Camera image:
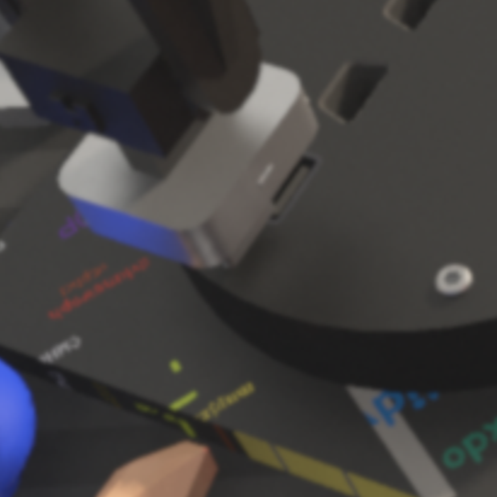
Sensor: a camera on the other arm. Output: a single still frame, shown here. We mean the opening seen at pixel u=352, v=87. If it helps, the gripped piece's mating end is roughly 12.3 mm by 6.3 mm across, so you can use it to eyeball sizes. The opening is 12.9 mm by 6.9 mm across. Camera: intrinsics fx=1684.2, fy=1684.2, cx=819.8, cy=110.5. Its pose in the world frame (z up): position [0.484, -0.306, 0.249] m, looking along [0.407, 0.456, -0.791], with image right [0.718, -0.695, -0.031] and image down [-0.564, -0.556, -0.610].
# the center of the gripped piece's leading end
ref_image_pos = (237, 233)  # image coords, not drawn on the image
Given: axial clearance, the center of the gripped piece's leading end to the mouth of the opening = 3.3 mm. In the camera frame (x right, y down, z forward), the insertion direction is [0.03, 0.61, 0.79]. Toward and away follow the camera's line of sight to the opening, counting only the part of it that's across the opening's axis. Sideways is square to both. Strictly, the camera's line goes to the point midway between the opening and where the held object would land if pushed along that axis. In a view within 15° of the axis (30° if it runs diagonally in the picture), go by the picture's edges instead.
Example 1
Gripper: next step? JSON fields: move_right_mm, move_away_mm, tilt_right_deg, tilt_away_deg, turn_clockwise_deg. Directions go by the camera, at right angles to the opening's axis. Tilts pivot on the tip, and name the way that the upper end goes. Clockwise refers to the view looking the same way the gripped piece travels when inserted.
{"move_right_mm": 25.7, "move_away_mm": 21.4, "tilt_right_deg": 0, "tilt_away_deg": 0, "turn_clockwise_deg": 0}
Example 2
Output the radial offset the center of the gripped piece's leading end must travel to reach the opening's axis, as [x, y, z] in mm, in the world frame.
[30.2, 14.3, 0.0]
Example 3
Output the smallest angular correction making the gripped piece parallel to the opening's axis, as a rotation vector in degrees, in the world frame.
[0, 0, 0]
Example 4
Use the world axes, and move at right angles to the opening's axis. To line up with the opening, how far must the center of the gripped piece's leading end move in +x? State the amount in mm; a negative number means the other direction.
+30.2
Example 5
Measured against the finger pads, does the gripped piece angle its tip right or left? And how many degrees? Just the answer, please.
0°
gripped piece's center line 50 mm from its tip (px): (122, 24)
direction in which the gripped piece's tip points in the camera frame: [0.03, 0.61, 0.79]
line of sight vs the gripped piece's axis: 39°
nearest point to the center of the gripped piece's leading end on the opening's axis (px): (347, 75)
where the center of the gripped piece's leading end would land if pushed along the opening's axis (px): (244, 245)
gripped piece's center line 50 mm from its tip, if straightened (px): (122, 24)
